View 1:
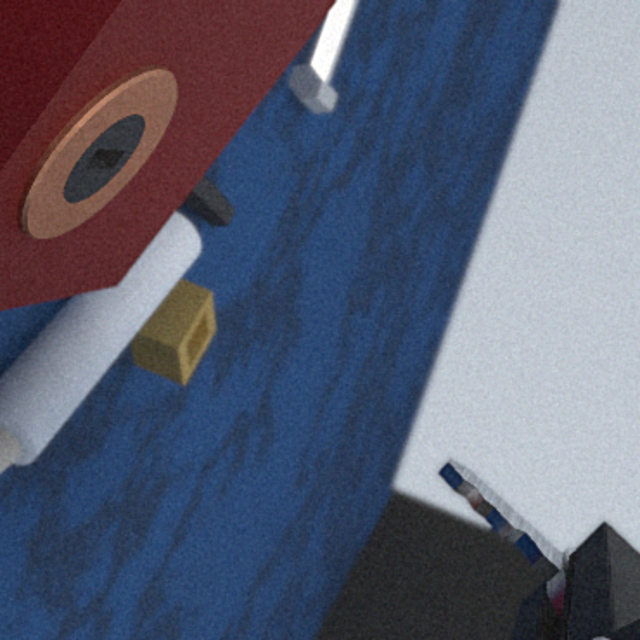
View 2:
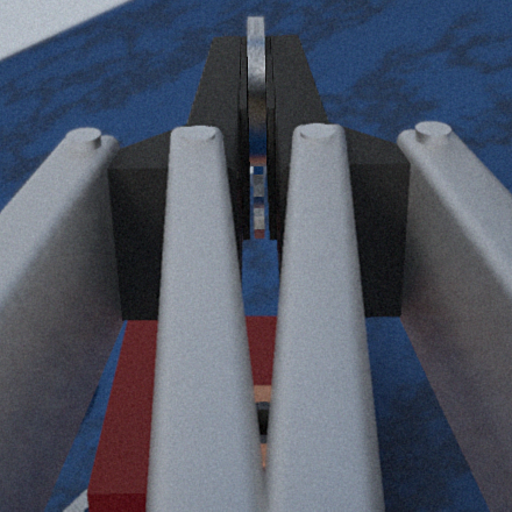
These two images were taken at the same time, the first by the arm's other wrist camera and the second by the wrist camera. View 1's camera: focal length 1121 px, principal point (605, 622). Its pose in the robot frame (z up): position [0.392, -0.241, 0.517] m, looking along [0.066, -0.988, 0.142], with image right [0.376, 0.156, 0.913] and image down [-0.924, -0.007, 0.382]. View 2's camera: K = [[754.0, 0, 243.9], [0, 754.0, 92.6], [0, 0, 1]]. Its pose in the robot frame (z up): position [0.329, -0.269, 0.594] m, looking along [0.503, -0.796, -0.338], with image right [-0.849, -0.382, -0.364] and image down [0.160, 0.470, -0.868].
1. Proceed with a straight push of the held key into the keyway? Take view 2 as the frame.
Yes. It's lined up and straight, so guide it straight in.
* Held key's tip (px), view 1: (443, 465)
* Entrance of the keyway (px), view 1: (104, 159)
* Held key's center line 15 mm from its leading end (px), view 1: (530, 543)
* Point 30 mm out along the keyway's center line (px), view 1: (308, 343)
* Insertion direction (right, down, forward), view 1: [-0.72, -0.65, -0.25]
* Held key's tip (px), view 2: (259, 235)
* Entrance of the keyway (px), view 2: (263, 422)
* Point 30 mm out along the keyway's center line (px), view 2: (261, 319)
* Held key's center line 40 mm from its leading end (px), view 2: (256, 60)
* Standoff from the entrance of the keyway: 51.9 mm
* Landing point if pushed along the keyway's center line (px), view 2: (263, 421)
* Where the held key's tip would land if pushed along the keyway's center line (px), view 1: (105, 159)
